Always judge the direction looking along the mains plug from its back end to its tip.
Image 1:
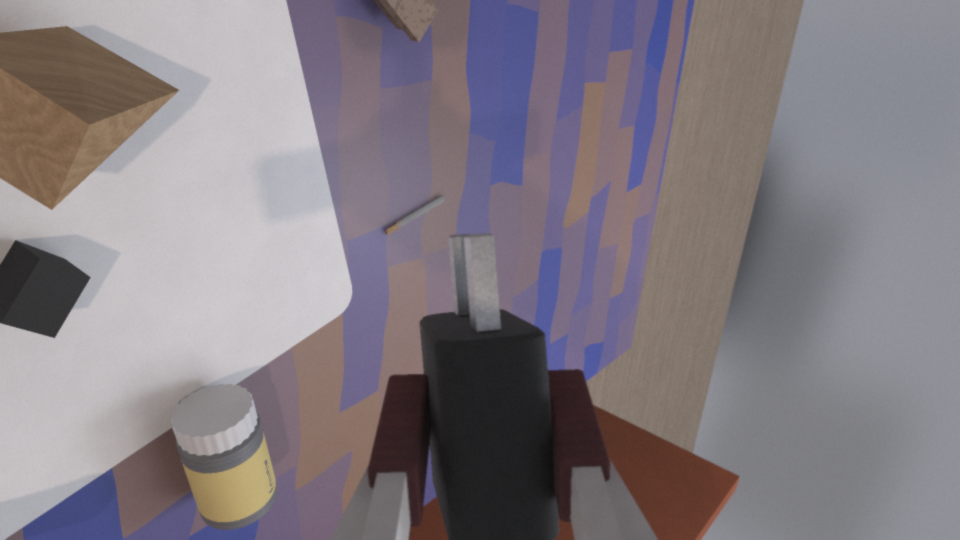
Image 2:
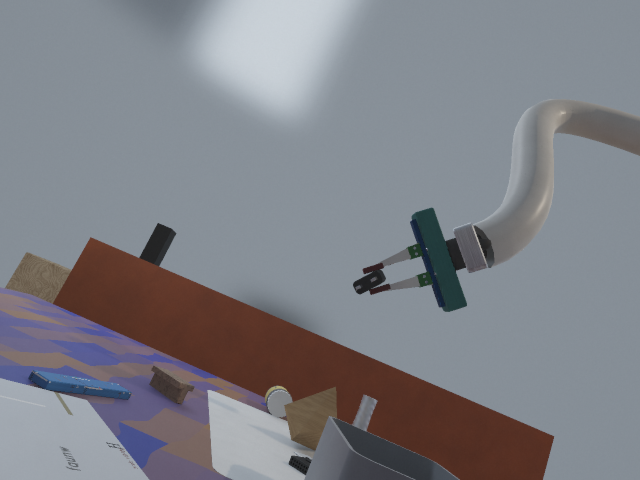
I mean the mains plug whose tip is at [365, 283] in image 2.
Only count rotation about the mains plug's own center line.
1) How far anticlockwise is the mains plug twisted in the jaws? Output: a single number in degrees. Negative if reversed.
-10
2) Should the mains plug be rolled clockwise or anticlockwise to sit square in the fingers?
anticlockwise
